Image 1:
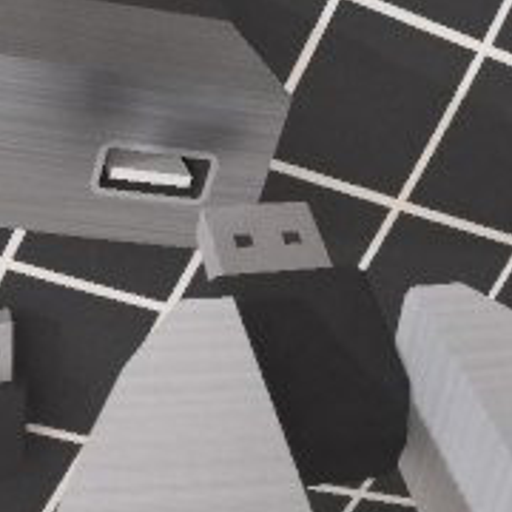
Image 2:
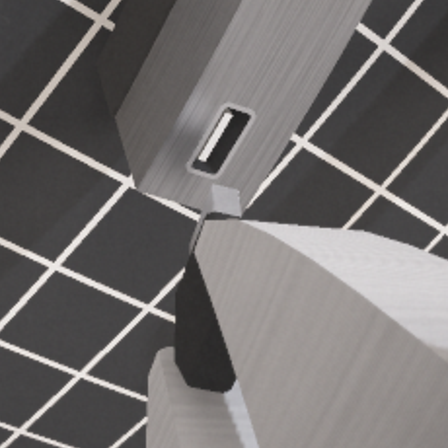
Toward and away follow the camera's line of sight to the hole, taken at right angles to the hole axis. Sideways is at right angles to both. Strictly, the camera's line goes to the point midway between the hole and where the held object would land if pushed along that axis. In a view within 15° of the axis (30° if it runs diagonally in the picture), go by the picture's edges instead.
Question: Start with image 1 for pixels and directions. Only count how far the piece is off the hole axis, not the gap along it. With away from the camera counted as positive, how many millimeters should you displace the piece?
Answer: -5 mm

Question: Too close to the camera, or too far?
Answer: Too far.

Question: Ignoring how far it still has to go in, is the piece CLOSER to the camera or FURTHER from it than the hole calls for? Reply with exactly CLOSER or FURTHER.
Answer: FURTHER

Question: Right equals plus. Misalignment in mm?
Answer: 7 mm

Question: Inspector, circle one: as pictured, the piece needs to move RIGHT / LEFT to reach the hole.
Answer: Left

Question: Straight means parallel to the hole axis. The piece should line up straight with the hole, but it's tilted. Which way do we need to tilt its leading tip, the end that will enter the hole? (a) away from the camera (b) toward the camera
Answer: a

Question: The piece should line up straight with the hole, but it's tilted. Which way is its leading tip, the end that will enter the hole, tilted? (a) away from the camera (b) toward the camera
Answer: b

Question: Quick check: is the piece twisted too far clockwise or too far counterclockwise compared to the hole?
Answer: counterclockwise

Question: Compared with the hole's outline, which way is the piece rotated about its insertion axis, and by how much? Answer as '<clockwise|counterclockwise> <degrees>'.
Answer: counterclockwise 11

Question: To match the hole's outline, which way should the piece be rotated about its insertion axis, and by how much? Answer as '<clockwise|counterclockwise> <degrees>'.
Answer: clockwise 11

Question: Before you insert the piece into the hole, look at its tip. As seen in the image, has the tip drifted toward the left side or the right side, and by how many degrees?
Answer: The right side, 9 degrees

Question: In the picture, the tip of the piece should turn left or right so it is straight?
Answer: left
